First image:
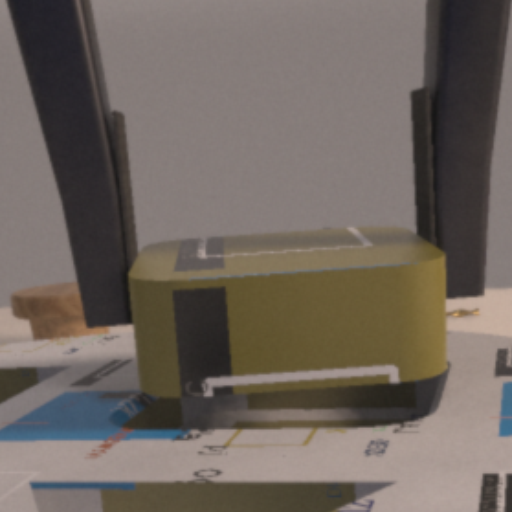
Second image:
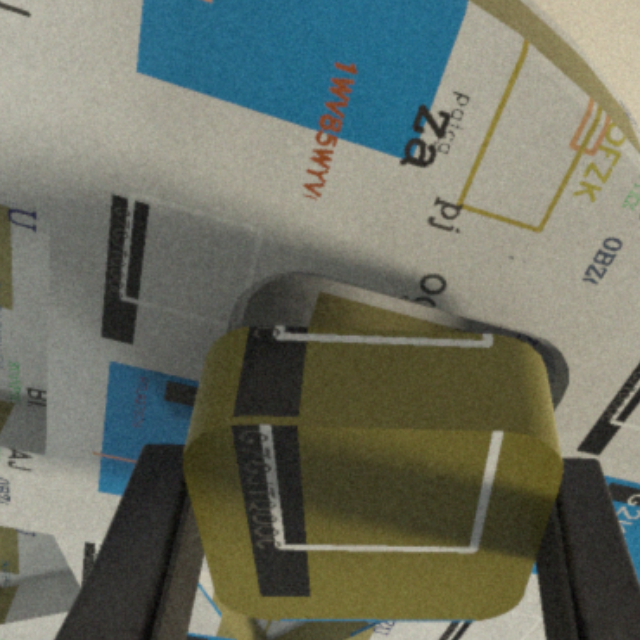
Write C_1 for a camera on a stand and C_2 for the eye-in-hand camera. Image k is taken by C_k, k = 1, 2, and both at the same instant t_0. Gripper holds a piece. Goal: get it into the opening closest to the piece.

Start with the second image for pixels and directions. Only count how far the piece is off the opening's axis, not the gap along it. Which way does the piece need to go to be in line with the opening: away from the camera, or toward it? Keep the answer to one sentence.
It needs to go away from the camera.
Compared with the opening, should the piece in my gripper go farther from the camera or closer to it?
It should go farther from the camera.
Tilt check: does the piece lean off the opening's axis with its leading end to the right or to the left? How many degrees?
Left, 1°
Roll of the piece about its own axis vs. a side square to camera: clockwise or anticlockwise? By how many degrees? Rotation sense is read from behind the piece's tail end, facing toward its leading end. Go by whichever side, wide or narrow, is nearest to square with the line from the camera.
0°
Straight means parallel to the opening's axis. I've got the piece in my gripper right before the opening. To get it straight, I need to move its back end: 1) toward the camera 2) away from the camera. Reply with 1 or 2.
1
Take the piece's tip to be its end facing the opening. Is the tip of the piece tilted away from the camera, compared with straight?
No
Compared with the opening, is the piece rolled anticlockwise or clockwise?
Anticlockwise
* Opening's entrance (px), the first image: (289, 388)
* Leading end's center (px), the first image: (287, 353)
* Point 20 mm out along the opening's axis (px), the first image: (282, 285)
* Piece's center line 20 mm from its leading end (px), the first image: (280, 250)
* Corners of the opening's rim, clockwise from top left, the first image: (101, 428), (194, 362), (444, 355), (421, 424)
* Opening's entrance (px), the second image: (376, 426)
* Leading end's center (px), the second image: (375, 445)
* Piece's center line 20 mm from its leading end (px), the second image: (373, 540)
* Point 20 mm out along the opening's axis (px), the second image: (372, 512)
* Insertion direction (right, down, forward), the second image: [-0.03, -0.72, 0.69]
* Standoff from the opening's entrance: 0.66 cm
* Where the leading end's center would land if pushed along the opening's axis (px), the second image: (376, 419)
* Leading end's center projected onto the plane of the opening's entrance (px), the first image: (289, 386)
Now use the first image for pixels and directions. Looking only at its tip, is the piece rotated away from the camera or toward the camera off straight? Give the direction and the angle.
Away from the camera, 2°
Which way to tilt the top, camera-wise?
Away from the camera.
